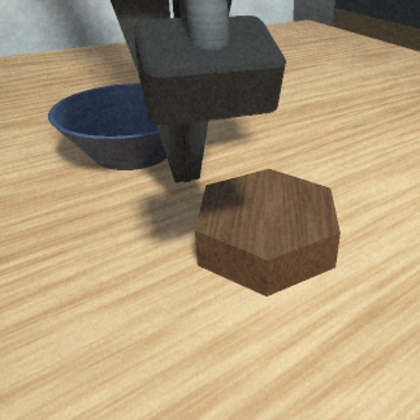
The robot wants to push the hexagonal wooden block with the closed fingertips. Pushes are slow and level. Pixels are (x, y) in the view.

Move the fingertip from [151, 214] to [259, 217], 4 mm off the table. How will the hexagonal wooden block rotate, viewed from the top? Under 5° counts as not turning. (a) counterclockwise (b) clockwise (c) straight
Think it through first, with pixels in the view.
In the view, it goes mostly right.
The center of mass is at [267, 224]. Projected to the push's height, it's at [267, 234].
The push's line passes above the center of mass.
Pushing right, above the center of mass, turns it clockwise.
Answer: b
